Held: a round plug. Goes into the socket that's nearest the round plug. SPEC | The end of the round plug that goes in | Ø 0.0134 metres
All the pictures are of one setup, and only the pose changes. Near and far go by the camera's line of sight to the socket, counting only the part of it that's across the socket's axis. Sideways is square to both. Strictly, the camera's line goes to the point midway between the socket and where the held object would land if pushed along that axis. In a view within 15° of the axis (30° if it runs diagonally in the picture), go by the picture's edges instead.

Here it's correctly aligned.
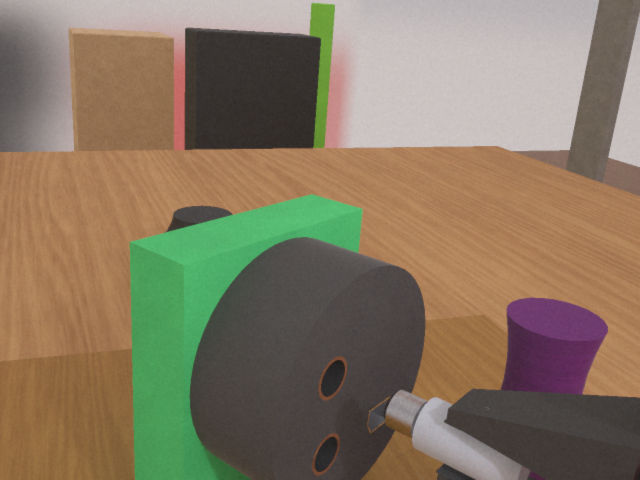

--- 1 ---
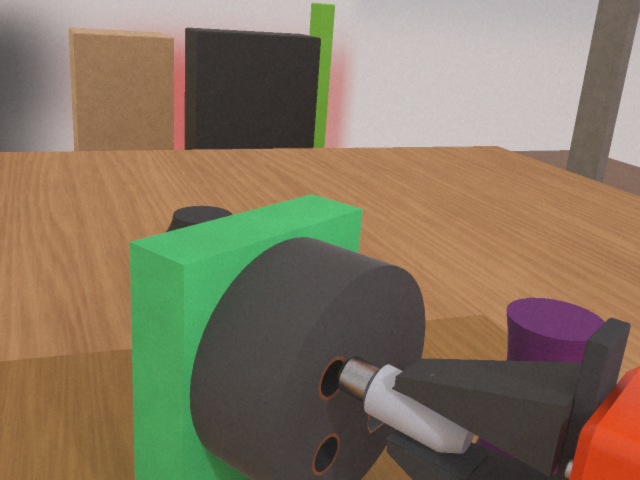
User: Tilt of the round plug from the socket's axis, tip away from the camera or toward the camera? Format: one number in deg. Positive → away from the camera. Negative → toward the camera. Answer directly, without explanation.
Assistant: -7
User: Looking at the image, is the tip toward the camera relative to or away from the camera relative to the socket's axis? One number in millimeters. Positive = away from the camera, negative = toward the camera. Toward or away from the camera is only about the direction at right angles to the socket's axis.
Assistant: -5.2
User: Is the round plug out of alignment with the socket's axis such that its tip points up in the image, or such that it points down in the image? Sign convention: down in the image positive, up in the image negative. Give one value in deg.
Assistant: -2
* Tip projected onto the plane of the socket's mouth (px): [331, 364]
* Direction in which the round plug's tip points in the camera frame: [-0.81, -0.34, 0.47]

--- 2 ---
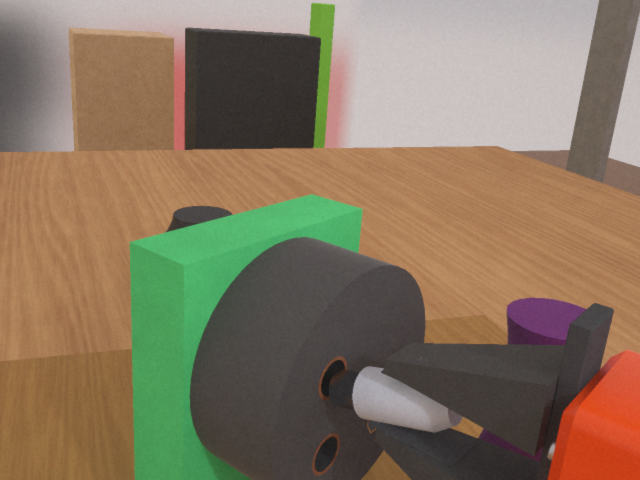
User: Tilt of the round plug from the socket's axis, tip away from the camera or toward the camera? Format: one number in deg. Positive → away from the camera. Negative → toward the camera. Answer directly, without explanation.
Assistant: 8
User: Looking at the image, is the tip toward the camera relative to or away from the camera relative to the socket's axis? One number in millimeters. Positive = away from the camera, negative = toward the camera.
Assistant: 1.9
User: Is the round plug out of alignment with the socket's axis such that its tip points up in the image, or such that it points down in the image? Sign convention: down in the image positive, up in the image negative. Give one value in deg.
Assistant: 13
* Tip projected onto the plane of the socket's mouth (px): [332, 385]
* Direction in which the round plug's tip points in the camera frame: [-0.79, 0.00, 0.62]
